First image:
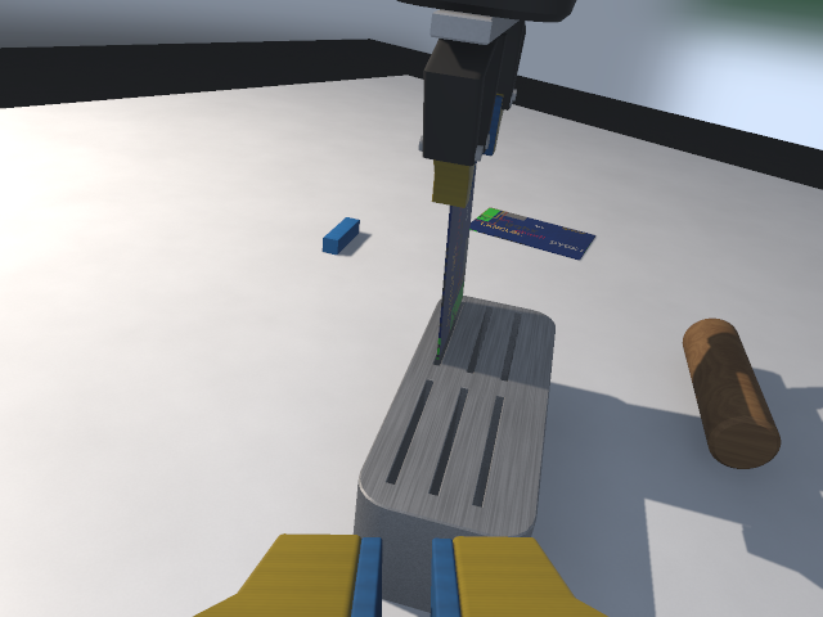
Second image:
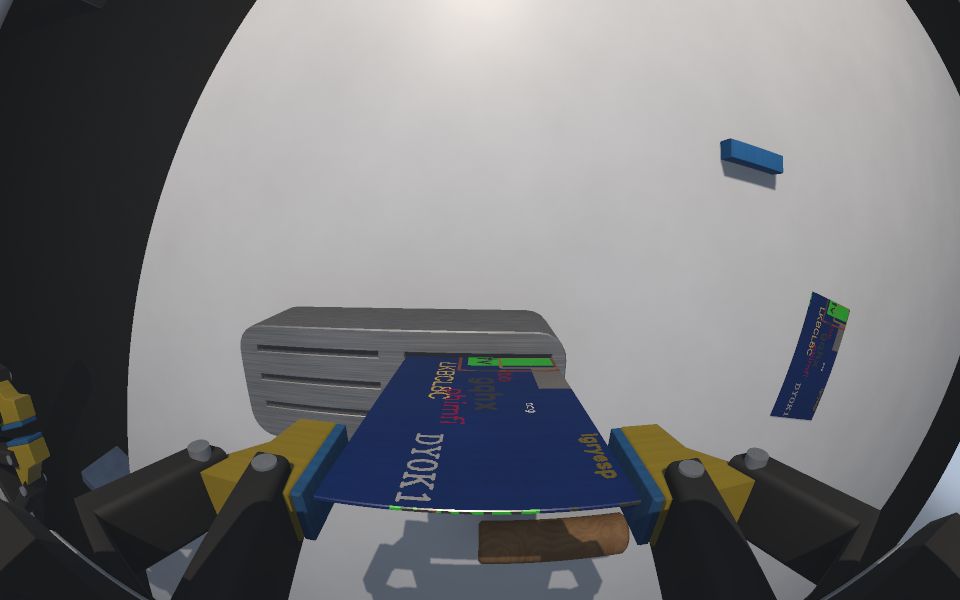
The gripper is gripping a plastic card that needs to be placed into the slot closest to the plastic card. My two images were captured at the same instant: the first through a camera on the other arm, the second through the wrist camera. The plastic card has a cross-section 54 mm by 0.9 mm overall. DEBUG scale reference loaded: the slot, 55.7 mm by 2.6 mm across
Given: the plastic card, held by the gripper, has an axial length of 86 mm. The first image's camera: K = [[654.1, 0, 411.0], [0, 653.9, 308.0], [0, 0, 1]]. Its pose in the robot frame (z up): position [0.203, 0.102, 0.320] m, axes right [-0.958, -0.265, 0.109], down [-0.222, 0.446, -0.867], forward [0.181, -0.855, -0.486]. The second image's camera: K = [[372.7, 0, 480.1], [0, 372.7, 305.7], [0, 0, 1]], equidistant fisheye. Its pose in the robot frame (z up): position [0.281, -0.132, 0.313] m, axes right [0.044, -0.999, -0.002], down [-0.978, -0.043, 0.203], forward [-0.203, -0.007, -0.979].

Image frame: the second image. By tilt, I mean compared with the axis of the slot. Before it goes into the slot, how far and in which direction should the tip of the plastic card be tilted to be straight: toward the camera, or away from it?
3° toward the camera
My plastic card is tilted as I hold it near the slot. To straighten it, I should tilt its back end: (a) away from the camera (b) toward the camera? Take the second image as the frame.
a
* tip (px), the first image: (450, 326)
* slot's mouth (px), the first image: (450, 329)
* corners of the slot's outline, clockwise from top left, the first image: (458, 299), (464, 301), (440, 365), (433, 364)
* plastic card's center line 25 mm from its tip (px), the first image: (455, 272)
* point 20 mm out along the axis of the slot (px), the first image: (457, 287)
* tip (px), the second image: (479, 358)
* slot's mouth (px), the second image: (477, 357)
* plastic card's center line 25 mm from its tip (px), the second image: (478, 381)
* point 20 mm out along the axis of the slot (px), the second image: (477, 378)
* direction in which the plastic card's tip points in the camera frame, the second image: [0.00, -0.15, 0.99]
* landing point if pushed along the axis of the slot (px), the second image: (479, 357)
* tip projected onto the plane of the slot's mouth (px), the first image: (450, 329)
